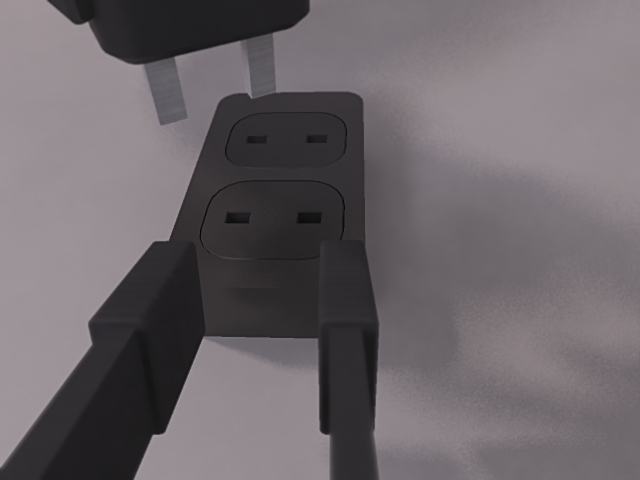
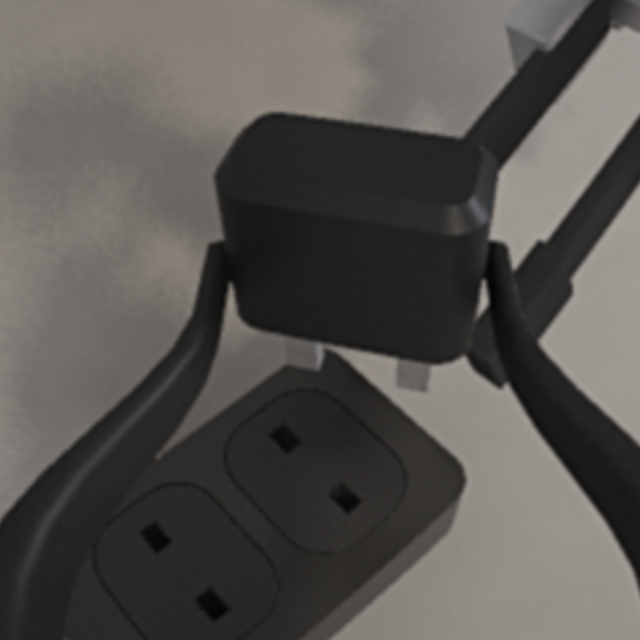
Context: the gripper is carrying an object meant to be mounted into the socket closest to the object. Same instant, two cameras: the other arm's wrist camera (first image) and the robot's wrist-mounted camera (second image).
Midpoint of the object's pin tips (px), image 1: (217, 105)
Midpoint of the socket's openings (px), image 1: (273, 216)
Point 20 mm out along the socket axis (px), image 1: (265, 165)
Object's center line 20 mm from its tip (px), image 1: (204, 20)
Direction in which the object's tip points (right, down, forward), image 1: [-0.02, 0.65, 0.76]
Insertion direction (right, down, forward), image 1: [0.05, 0.68, 0.73]
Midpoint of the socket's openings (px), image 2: (314, 467)
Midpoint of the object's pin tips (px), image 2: (359, 372)
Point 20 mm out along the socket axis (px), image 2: (310, 429)
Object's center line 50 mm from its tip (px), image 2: (357, 172)
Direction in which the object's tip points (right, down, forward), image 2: [0.00, 0.72, 0.70]
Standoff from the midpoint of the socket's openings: 43.7 mm
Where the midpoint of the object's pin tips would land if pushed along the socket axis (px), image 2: (357, 467)
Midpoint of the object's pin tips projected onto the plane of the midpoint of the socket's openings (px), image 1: (246, 235)
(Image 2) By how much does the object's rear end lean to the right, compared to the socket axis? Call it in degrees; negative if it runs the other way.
-1
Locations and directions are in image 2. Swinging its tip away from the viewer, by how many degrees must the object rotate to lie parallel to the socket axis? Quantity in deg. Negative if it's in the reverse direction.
5
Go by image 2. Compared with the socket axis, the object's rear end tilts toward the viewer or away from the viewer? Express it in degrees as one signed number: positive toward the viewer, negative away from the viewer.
-5
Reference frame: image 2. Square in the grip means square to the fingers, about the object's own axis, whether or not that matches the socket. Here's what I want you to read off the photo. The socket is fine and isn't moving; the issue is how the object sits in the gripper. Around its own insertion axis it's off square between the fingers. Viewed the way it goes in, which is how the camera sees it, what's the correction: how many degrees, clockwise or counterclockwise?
14 degrees counterclockwise
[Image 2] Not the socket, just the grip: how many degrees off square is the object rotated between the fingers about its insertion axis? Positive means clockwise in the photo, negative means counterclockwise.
14°
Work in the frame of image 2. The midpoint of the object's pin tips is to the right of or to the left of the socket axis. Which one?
Right
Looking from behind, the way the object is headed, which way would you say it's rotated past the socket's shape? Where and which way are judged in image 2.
Counterclockwise.
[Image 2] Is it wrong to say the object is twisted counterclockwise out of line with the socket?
No
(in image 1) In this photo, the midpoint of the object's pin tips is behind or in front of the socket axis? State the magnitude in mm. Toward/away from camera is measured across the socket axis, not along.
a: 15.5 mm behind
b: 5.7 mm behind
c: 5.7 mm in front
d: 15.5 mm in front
c
